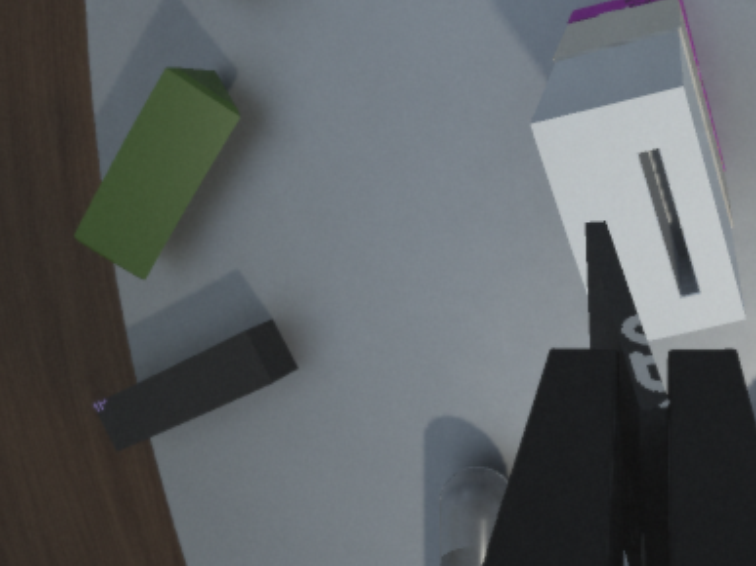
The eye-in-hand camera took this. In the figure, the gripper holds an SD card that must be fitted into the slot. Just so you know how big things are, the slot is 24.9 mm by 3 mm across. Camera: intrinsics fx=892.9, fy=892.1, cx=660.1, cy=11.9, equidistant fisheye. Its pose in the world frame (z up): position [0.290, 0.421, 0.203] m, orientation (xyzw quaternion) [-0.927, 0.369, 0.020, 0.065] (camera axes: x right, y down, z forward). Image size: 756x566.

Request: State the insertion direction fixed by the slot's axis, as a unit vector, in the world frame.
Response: [0.16, 0.29, -0.94]
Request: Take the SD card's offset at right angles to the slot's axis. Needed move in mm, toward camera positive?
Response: -7.8 mm
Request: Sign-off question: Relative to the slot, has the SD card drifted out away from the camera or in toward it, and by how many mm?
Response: In toward the camera, 7.8 mm
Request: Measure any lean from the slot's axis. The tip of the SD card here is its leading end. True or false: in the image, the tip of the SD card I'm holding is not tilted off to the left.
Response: False
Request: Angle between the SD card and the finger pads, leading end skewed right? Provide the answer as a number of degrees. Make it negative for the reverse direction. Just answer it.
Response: -11
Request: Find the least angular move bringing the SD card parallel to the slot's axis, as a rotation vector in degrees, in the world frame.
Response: [-6, -9, -4]
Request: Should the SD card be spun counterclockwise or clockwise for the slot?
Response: Counterclockwise
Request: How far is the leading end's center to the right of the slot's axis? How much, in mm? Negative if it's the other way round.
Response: -8.2
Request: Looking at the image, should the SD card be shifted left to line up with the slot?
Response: No
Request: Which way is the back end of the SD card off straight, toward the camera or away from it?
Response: Toward the camera, by 2°.
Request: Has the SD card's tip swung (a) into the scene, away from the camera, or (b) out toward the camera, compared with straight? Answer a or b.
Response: a
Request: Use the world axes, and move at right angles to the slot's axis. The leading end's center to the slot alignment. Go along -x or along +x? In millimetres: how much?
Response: +x, 0.3 mm
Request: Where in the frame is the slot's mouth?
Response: (669, 226)
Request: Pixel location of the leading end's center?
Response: (598, 323)
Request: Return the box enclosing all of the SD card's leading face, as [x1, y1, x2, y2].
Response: [584, 220, 611, 414]
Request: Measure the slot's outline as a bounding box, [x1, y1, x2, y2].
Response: [638, 148, 699, 297]
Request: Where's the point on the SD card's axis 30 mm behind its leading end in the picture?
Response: (651, 512)
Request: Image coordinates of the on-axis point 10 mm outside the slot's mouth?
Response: (670, 257)
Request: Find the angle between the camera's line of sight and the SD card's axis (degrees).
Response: 31°
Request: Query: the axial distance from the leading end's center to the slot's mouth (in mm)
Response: 39.8 mm
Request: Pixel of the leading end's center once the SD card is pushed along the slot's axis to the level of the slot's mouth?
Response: (616, 176)
